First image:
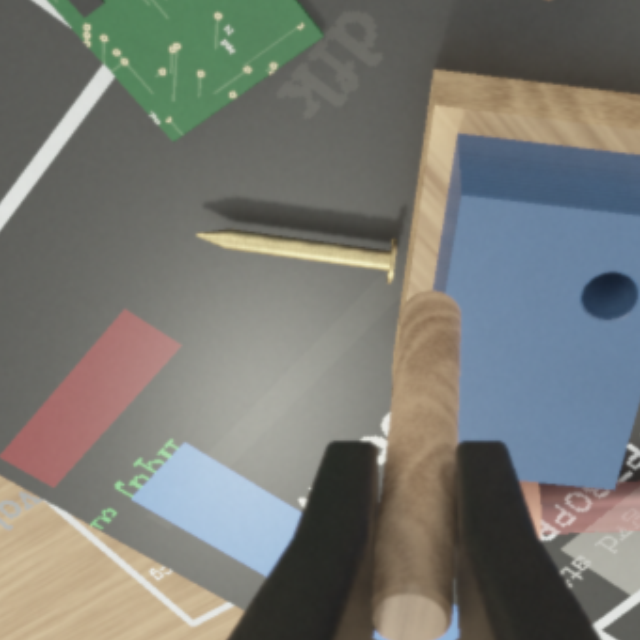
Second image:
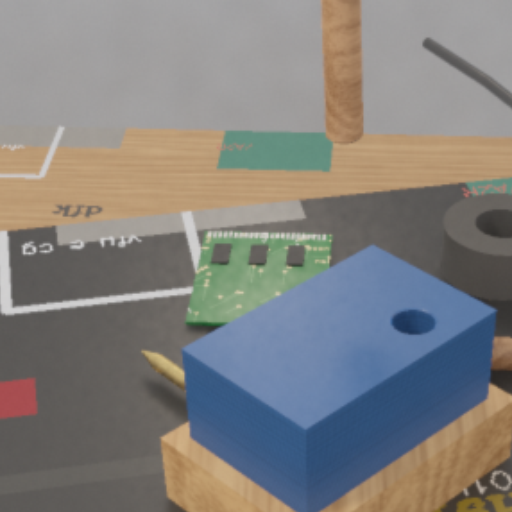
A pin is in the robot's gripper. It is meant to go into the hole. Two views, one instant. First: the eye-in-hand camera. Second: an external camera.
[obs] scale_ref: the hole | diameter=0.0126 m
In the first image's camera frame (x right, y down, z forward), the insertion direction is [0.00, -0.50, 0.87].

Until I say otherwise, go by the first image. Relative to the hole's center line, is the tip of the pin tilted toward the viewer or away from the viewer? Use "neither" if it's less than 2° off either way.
neither

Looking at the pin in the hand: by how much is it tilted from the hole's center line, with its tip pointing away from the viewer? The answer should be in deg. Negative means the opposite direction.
+1.3

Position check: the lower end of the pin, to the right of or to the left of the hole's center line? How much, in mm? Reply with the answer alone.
Left, 36 mm

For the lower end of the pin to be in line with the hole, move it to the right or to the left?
Right

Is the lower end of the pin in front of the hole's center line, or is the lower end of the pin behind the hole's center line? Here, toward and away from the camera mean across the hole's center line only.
In front

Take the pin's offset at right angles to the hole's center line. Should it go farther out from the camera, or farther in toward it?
Farther out from the camera, 26 mm.

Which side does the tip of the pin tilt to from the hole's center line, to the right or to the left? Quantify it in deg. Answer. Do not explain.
Right, 2.5°

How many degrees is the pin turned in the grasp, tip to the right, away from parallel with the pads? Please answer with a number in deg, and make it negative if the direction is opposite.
+2.7
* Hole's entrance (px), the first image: (610, 297)
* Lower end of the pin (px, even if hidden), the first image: (431, 313)
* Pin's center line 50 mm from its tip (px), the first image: (418, 502)
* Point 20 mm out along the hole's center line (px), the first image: (625, 349)
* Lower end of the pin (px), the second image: (344, 136)
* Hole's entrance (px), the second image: (413, 321)
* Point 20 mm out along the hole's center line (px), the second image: (416, 260)
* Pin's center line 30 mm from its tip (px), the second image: (341, 33)
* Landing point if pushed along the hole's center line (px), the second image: (344, 245)
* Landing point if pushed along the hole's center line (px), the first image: (430, 219)

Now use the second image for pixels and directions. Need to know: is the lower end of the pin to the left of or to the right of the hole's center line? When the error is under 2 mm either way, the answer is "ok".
Left

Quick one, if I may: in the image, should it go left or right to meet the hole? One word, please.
right
